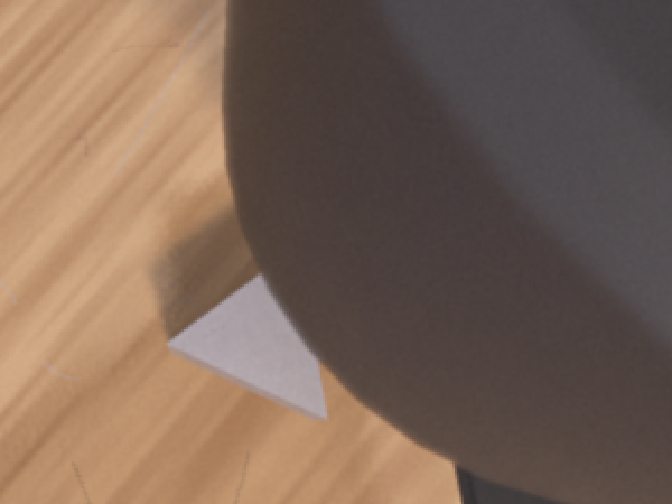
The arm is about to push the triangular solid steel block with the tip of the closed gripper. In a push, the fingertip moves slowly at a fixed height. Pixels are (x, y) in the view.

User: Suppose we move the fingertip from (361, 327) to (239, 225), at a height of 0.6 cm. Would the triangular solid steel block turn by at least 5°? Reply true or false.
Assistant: true
